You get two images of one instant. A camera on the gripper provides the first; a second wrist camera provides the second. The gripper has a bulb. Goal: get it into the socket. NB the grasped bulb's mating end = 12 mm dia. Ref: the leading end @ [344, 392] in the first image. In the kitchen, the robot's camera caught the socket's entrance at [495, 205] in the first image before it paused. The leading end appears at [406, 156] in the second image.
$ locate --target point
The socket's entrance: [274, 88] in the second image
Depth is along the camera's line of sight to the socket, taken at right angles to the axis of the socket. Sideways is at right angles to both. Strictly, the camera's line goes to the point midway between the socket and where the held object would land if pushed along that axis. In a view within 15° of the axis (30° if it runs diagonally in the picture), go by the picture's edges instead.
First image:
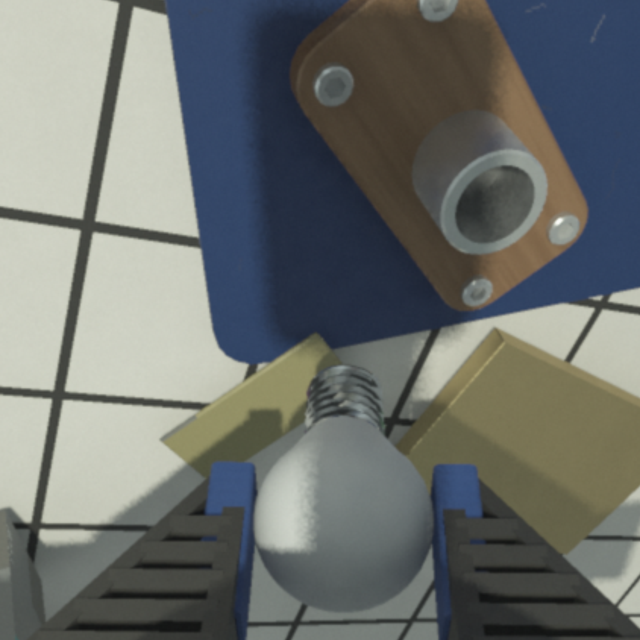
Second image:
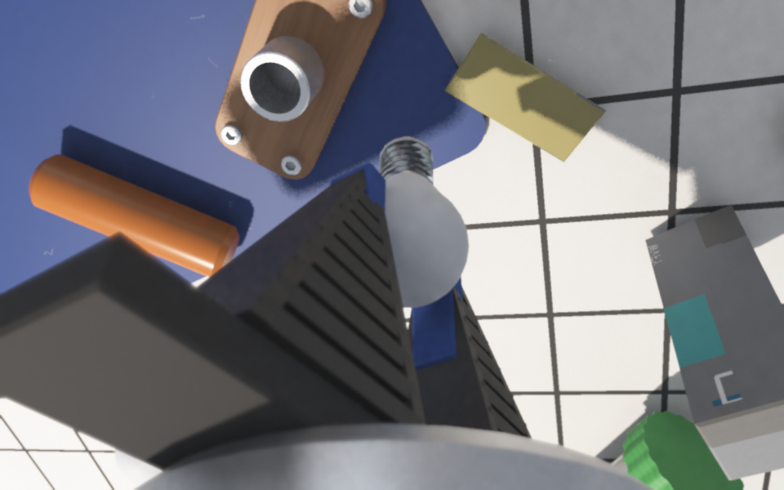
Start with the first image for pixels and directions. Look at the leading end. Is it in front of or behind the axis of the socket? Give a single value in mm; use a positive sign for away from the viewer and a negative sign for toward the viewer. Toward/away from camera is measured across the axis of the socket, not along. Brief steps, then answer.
The first image: leading end at [344, 392], socket at [495, 205]
The second image: leading end at [406, 156], socket at [274, 88]
Let g be the gap along the axis, d the offset away from the first image's camera, and s the offset to the right in the first image
s ≈ -33.2 mm
In the first image it looks 7.1 mm out along the axis: 0.63 g + 0.76 d + 0.14 s = 7.1
In the second image it looks -9.2 mm out along the axis: 0.48 g - 0.86 d + 0.2 s = -9.2
Solving: g = 9.0 mm, d = 8.0 mm
=> 8.0
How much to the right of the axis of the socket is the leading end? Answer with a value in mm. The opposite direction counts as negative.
-33.2
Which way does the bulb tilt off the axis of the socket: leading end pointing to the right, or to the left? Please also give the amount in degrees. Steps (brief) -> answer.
Leading end at [344, 392]
30 mm back along its center line: [343, 542]
If it were straight, that would be at [409, 534]
The difference has a component of 57.8 px to the left
At about 7.4 px/mm, that's 57.8 / 7.4 = 7.8 mm
Its back end leans asin(7.8 / 30) = 15° that way, so its leading end points to the right
=> 15 degrees right
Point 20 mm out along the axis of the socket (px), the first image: [553, 281]
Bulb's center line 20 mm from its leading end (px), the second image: [406, 221]
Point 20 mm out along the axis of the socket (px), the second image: [243, 122]
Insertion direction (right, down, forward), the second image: [0.17, -0.55, 0.82]
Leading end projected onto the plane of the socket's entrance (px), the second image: [412, 139]
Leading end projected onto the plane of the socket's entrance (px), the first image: [329, 357]
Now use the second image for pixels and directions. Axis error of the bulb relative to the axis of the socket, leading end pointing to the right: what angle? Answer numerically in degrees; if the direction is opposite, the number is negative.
-15
